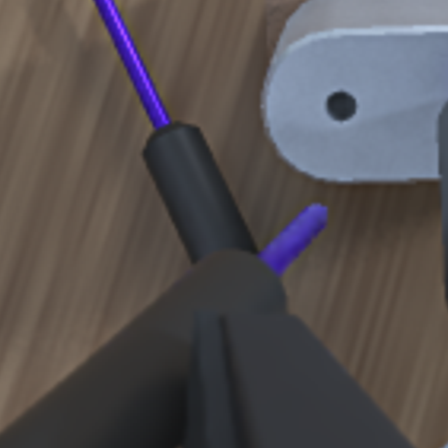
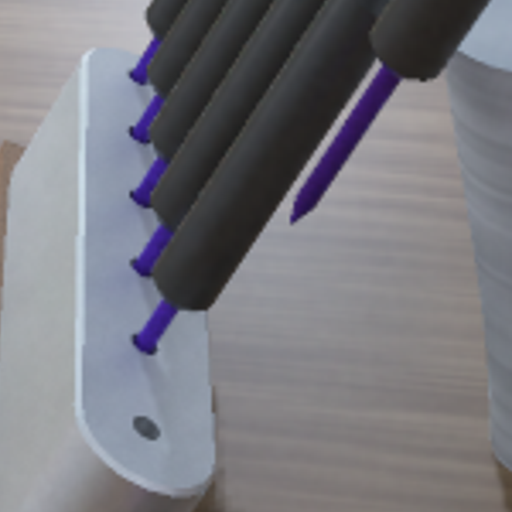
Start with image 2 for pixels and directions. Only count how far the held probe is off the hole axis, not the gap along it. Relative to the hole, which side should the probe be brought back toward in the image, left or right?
Left
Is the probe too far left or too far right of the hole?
right
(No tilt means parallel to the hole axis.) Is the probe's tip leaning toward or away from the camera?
It's leaning away from the camera.
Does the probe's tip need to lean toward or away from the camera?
It needs to lean toward the camera.
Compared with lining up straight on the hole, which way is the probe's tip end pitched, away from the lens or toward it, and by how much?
Away from the lens, 12°
